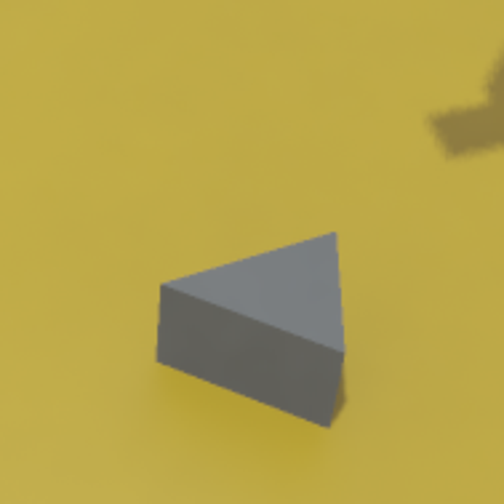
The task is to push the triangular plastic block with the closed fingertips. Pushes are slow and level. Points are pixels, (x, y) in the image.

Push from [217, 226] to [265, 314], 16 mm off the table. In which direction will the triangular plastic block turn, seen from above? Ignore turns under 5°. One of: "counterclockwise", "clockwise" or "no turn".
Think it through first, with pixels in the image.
In the image, it goes mostly down.
The center of mass is at [274, 328].
The push's line passes through the center of mass.
Pushing down, through the center of mass, slides it with almost no turn.
Answer: no turn
